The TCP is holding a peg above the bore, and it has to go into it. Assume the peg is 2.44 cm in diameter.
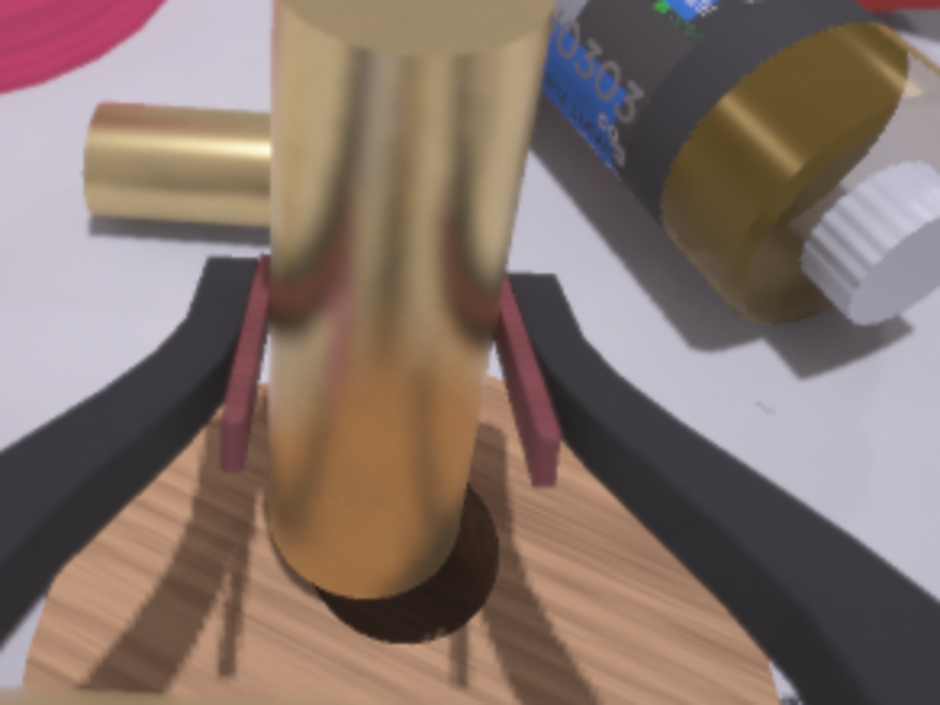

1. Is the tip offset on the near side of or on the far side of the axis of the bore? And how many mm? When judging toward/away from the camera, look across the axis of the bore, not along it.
3 mm to the far side
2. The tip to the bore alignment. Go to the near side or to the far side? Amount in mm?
3 mm to the near side
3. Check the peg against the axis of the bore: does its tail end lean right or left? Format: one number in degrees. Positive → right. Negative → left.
2
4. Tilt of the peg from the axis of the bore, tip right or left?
Left
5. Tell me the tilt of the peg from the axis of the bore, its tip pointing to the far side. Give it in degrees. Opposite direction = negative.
-6
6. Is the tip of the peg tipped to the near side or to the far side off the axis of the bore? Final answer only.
Near side
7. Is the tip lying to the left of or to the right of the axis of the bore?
Left
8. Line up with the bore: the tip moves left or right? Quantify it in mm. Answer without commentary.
5 mm right
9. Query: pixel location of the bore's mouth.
(401, 544)
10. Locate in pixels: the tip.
(364, 507)
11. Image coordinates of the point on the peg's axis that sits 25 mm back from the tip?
(376, 378)
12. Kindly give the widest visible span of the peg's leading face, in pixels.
191
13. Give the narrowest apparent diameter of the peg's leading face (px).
168
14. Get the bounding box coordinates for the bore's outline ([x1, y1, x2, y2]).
[305, 456, 499, 644]
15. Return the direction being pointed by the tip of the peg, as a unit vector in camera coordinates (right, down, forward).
[-0.05, 0.80, 0.59]
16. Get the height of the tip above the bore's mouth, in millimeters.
3
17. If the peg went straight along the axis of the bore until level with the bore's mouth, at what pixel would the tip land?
(363, 518)
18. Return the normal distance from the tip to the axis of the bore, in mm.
6
